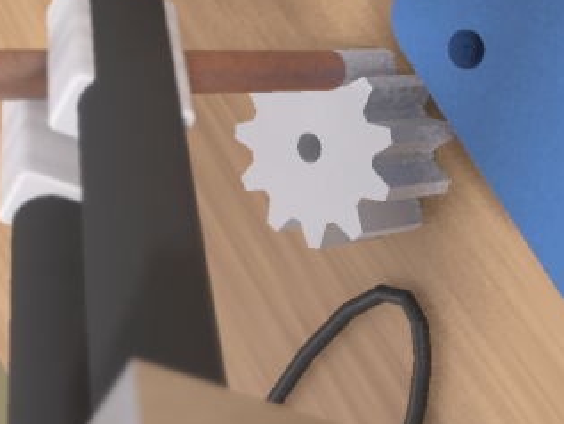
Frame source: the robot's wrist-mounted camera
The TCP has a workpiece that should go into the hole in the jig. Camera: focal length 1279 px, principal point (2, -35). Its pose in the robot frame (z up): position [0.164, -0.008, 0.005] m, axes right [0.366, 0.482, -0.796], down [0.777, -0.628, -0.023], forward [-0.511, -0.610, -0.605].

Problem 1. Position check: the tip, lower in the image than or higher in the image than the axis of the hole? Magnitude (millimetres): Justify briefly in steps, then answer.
Tip at (332, 70), hole at (466, 49)
Gap along the axis ≈ 37.3 mm
Pushed straight in, it lands at (471, 64)
Its miss has a component of 15.2 px toward the bottom of the picture
Scale that way ≈ 5.84 px/mm
Offset = 15.2 / 5.84 = 2.6 mm
So: 2.6 mm lower

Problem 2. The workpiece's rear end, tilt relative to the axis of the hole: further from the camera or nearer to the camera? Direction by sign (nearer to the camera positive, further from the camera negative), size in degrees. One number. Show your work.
If it were straight, the workpiece would be seen about 38° from end-on
It's seen about 35° from end-on
Its rear end leans 38 - 35 = 3° nearer to the camera, so its tip points further from the camera
So: +3

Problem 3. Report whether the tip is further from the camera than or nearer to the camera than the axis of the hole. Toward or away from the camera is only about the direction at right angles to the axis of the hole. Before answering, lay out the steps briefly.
Tip at (332, 70), hole at (466, 49)
Gap along the axis ≈ 37.3 mm
Pushed straight in, it lands at (471, 64)
Its miss has a component of 4.3 px nearer to the camera
Scale that way ≈ 5.2 px/mm
Offset = 4.3 / 5.2 = 0.8 mm
So: Nearer

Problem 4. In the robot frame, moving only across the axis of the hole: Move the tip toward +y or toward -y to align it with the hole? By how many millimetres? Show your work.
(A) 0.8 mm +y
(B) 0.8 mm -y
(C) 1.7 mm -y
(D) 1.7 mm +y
Move toward the bottom of the picture ≈ -2.6 mm, along [0.83, -0.56, 0.00]
Move further from the camera ≈ 0.8 mm, along [-0.56, -0.83, 0.00]
y: -2.6 × -0.56 + 0.8 × -0.83 = 0.8 mm
So: A

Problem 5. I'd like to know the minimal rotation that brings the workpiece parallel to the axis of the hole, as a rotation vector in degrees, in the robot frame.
[3, -1, 0]

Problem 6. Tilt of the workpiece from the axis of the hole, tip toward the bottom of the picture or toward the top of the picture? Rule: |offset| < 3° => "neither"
neither

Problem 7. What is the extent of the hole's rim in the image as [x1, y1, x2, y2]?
[448, 28, 484, 69]

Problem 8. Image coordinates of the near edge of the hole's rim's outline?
(484, 48)

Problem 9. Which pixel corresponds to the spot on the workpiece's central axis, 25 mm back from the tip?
(227, 71)

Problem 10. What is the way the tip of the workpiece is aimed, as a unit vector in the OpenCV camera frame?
[0.76, 0.04, 0.64]

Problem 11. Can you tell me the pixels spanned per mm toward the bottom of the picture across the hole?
5.8

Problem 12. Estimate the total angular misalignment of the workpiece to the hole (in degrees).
3
